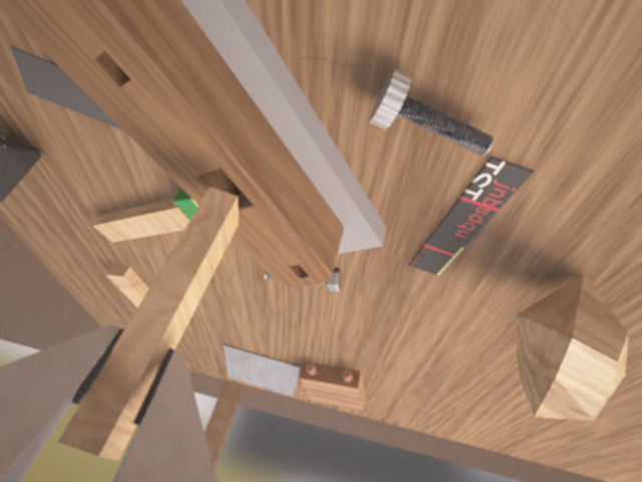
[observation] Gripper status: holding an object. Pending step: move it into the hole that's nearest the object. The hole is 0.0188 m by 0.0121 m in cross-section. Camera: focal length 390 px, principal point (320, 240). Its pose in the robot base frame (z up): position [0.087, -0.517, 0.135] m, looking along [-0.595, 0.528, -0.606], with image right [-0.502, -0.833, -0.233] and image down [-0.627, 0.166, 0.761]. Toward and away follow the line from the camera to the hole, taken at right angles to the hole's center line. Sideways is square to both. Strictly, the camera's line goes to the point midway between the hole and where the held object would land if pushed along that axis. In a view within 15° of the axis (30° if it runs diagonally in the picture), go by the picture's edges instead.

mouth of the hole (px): (225, 191)
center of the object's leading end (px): (224, 206)
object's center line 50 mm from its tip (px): (151, 339)
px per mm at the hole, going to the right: 2.8
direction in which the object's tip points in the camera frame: [0.27, -0.79, 0.55]
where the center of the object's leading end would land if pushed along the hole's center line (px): (235, 187)
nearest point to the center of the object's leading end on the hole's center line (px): (214, 210)
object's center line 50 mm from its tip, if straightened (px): (154, 337)
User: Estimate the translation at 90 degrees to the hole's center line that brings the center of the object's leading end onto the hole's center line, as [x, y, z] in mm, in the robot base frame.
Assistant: [-0.4, 5.4, 0.0]
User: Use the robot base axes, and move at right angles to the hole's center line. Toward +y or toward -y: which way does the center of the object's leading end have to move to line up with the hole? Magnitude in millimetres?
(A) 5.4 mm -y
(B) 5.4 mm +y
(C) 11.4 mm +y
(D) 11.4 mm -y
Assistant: B
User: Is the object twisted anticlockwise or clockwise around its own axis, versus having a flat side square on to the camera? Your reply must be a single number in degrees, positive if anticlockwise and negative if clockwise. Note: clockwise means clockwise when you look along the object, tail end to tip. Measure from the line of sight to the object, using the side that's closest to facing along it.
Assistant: +18
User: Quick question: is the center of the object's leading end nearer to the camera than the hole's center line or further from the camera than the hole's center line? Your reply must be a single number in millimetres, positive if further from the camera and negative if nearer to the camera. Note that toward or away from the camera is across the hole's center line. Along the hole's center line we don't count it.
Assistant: -4.8
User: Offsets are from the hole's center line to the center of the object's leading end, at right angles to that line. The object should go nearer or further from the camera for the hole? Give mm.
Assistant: Further, 4.8 mm.
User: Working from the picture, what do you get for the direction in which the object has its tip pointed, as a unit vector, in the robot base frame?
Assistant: [0.03, -0.07, -1.00]
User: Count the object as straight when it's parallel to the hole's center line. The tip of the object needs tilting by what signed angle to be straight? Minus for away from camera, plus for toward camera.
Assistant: -4°
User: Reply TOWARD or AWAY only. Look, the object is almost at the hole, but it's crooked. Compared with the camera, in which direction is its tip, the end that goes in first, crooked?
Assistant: TOWARD
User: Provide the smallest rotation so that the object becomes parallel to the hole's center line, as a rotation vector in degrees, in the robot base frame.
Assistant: [4, 2, 0]
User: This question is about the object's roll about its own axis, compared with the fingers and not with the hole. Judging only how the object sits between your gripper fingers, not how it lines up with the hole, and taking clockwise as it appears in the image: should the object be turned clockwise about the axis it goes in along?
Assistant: Yes
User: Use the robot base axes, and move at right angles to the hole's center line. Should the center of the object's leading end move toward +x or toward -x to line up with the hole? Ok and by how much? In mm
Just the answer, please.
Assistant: -x, 0.4 mm
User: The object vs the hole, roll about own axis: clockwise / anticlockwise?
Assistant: clockwise
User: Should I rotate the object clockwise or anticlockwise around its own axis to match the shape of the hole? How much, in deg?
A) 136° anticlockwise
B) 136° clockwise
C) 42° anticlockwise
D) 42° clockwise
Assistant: C
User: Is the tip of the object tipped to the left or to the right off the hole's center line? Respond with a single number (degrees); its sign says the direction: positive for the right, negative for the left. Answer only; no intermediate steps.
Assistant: 0
